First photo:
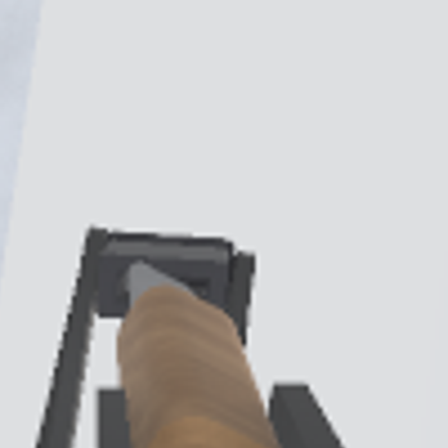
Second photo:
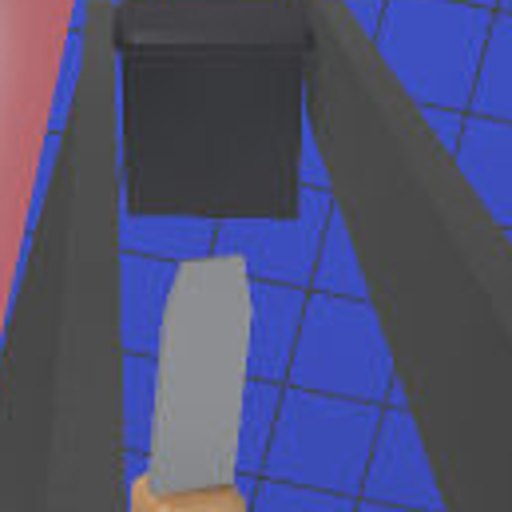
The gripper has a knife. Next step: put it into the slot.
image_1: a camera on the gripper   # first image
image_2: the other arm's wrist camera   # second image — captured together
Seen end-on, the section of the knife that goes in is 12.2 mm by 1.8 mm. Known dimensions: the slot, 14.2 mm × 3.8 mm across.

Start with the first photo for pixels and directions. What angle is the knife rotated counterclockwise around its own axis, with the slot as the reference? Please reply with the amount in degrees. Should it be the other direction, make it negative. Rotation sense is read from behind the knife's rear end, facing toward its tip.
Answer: -25

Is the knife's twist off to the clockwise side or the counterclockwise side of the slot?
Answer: clockwise

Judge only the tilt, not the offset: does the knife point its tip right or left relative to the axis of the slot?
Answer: Left

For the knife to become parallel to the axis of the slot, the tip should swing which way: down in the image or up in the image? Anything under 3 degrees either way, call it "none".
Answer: Down

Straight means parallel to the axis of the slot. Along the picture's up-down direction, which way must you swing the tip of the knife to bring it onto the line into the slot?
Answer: Downward

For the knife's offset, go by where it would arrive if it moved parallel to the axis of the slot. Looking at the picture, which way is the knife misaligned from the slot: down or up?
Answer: Up

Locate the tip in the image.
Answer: (162, 276)

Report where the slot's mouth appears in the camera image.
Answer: (161, 289)

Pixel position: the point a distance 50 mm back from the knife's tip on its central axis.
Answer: (182, 370)

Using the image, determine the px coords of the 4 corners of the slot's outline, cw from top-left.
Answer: (119, 275), (206, 281), (204, 304), (118, 298)

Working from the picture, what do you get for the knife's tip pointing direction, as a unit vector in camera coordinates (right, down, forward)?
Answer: [0.04, -0.32, 0.94]

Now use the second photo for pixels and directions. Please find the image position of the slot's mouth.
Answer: (212, 195)

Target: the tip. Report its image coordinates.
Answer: (212, 258)

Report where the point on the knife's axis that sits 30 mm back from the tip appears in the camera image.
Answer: (193, 456)

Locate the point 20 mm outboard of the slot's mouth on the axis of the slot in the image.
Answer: (213, 329)

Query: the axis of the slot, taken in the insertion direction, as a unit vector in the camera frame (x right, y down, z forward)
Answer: [-0.05, -0.94, -0.35]

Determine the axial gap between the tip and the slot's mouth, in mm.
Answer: 11.5 mm

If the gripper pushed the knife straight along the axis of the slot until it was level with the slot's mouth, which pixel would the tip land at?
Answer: (212, 181)

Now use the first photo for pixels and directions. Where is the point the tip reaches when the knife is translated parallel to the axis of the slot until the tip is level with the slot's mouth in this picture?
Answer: (164, 268)

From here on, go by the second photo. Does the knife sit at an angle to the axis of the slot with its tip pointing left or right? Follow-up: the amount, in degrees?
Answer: Right, 6 degrees
